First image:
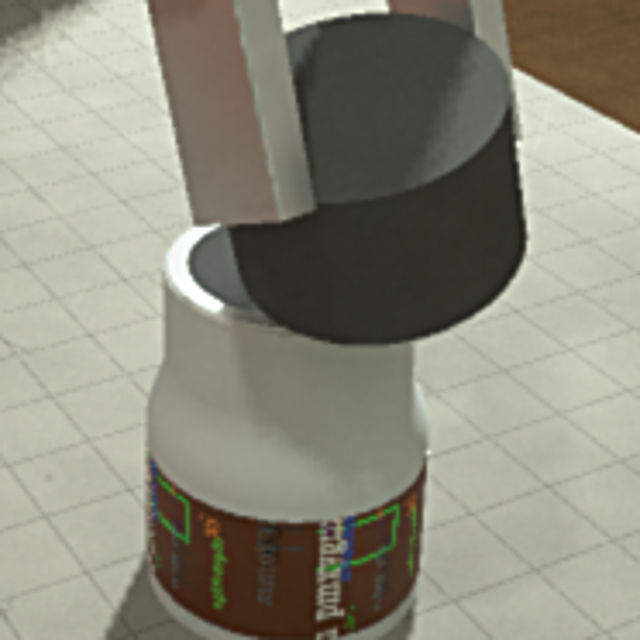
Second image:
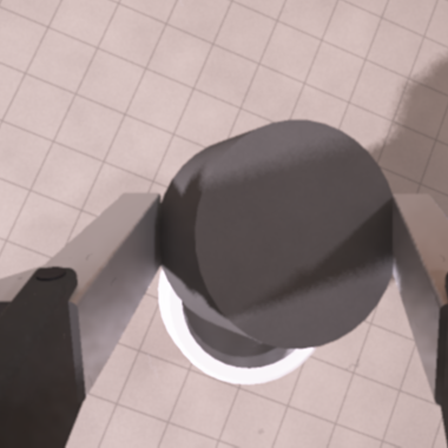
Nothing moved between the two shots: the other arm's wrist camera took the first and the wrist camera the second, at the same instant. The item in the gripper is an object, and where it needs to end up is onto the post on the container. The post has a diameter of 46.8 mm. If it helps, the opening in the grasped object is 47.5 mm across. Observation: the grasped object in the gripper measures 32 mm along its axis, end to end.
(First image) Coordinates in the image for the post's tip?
(290, 263)
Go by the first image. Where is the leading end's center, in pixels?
(379, 243)
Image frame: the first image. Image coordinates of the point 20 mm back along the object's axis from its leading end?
(363, 156)
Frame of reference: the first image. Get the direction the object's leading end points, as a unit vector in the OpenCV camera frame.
[0.25, 0.79, 0.57]
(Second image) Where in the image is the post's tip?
(251, 297)
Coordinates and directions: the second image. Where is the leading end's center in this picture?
(250, 231)
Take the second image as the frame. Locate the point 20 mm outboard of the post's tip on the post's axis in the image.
(259, 303)
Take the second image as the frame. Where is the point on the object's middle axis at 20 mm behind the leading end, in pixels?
(282, 232)
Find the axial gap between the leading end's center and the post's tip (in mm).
10.1 mm
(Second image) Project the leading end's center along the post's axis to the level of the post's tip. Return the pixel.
(247, 232)
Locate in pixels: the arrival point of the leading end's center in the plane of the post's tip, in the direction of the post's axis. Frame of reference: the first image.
(376, 292)
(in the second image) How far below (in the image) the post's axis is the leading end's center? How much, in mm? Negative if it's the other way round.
-17.9
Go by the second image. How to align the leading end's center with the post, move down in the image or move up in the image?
Down
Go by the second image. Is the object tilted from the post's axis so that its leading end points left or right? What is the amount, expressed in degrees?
Left, 17 degrees
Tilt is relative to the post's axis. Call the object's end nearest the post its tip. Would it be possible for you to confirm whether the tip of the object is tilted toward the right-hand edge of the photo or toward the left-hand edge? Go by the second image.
It is tilted toward the left-hand edge.
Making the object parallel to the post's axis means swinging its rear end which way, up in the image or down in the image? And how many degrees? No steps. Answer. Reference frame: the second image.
Up, 1 degree
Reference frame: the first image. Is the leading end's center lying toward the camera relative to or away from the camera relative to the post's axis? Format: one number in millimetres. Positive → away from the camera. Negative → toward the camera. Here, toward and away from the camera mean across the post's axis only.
-8.7
